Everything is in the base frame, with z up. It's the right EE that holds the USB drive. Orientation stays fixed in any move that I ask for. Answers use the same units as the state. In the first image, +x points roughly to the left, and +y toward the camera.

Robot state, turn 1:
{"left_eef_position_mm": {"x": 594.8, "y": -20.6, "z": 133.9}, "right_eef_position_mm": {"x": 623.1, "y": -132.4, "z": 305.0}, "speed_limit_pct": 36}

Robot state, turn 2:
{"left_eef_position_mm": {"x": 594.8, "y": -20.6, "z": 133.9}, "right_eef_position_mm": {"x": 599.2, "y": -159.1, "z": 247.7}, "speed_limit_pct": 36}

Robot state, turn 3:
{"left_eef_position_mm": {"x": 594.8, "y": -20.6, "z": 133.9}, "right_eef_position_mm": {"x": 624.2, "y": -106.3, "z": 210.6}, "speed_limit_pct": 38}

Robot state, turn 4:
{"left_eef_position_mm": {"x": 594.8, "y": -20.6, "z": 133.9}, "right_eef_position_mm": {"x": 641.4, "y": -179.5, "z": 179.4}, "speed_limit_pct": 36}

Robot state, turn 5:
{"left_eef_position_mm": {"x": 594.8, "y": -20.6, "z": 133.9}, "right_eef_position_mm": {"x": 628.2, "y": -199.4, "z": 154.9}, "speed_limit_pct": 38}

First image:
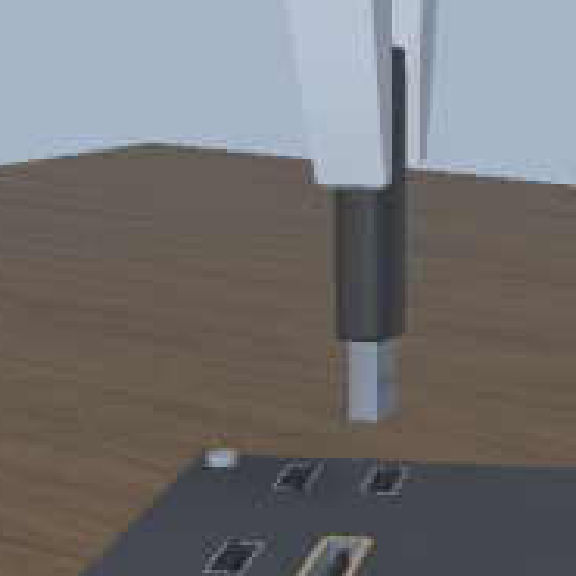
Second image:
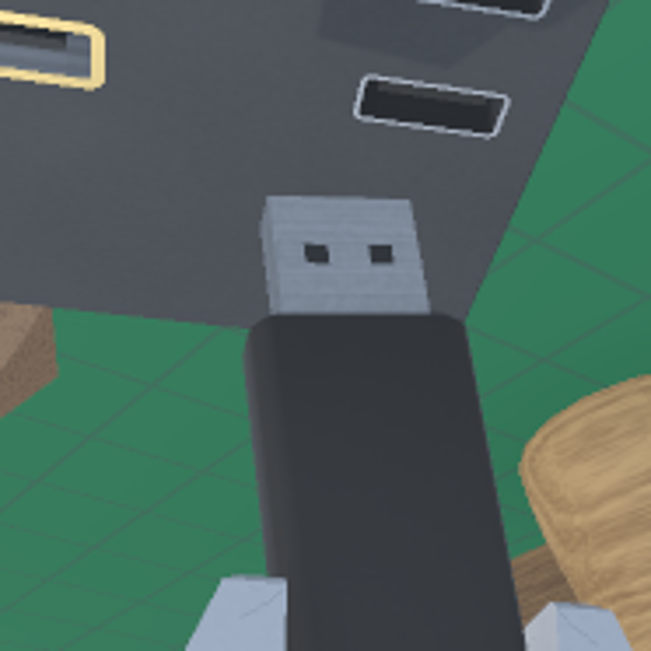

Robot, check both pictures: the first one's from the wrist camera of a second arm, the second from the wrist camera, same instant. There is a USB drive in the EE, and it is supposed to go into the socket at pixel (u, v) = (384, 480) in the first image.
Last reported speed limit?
38%
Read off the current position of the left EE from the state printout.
{"x": 594.8, "y": -20.6, "z": 133.9}
